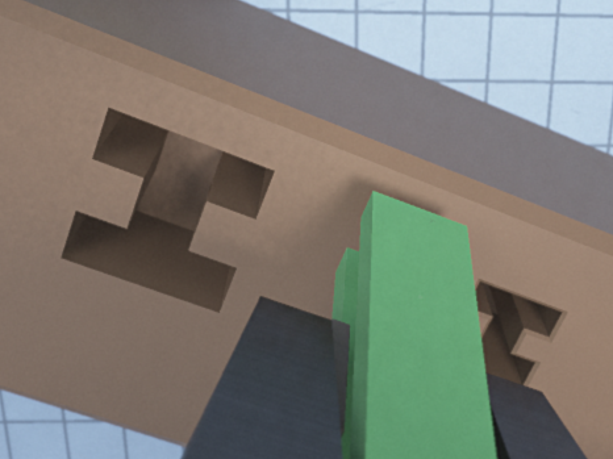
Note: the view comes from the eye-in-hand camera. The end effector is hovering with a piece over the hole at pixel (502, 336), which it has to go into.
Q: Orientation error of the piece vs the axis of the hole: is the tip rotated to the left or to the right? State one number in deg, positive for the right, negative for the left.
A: 5
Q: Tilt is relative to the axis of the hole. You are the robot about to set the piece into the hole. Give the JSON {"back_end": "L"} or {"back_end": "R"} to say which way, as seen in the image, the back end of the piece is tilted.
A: {"back_end": "L"}
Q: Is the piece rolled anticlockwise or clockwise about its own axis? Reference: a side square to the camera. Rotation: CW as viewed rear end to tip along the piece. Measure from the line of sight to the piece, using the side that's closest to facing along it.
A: clockwise
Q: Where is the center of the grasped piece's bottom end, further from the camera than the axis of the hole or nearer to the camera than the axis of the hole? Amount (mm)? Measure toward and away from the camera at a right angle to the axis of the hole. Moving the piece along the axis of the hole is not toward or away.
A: 16.4 mm nearer
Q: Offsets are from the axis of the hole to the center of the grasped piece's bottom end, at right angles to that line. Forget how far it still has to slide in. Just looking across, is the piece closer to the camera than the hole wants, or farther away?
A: closer
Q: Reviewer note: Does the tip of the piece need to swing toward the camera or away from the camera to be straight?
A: The tip needs to swing 7° away from the camera.
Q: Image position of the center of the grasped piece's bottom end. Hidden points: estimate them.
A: [400, 246]
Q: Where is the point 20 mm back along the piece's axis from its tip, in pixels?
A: [402, 363]
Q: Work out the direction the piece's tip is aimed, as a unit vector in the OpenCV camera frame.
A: [-0.01, -0.56, 0.83]
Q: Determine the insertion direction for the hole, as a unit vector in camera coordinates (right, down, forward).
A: [-0.06, -0.43, 0.90]
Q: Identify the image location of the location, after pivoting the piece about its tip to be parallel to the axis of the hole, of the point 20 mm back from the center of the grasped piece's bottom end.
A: [413, 334]
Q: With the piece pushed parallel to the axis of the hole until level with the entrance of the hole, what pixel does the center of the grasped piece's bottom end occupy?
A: [397, 225]
